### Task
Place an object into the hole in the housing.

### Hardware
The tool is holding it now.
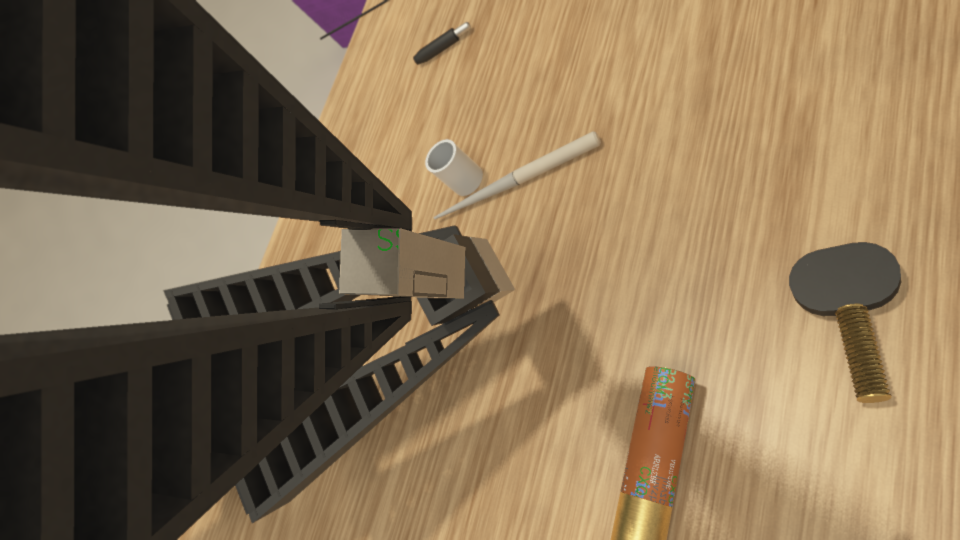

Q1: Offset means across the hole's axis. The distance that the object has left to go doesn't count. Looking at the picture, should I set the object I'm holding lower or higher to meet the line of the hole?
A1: lower

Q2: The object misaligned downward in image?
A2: No

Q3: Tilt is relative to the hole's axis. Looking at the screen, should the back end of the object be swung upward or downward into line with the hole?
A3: downward

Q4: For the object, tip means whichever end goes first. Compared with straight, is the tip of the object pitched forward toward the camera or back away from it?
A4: The tip is pitched back away from the camera.

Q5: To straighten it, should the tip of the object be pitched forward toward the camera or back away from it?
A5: The tip should be pitched forward toward the camera.

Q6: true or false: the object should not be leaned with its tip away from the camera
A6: true

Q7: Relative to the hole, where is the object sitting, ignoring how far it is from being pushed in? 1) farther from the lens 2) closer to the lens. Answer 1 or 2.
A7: 2

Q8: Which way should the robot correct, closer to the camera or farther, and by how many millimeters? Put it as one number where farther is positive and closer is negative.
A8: +10.8 mm

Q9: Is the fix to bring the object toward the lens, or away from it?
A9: Away from the lens, 10.8 mm.

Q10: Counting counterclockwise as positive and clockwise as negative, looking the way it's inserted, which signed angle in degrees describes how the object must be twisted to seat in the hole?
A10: 31°

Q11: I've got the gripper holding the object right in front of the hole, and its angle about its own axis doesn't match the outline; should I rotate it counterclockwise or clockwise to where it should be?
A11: Rotate it 31° counterclockwise.

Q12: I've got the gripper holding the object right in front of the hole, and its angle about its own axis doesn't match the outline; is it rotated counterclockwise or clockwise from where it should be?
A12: It's rotated 31° clockwise from where it should be.
